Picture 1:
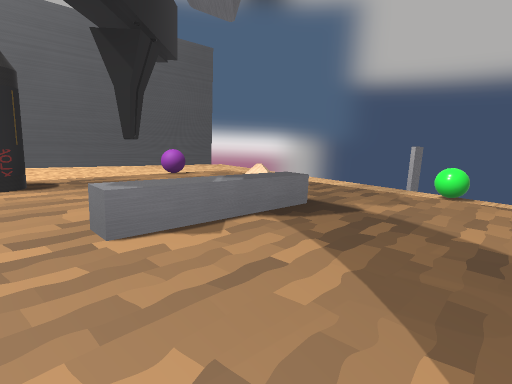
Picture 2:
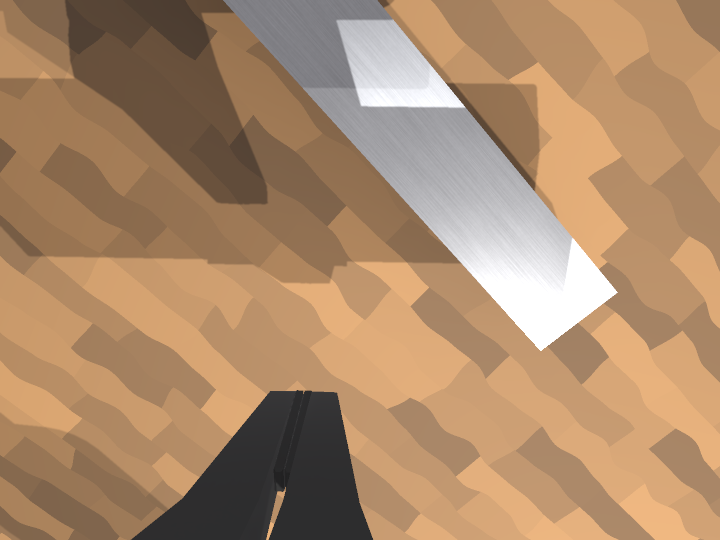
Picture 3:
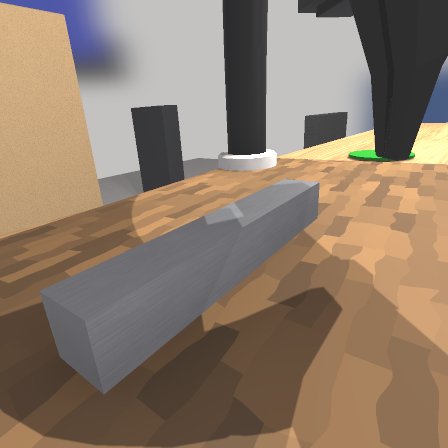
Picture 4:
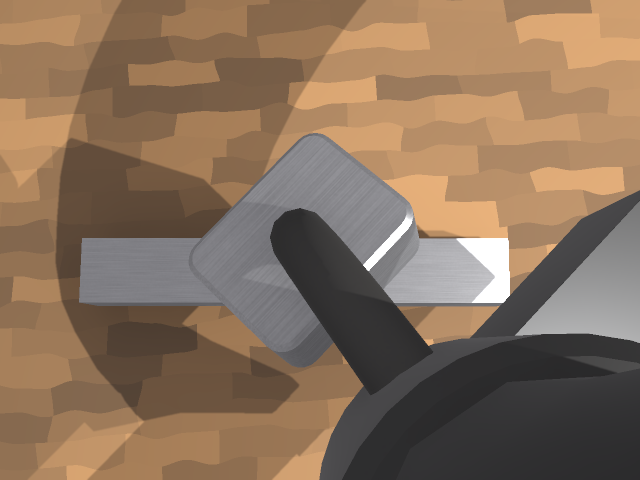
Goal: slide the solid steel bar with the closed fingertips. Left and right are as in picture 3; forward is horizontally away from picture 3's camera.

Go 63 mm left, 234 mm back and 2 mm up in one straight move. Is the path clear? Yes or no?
Yes
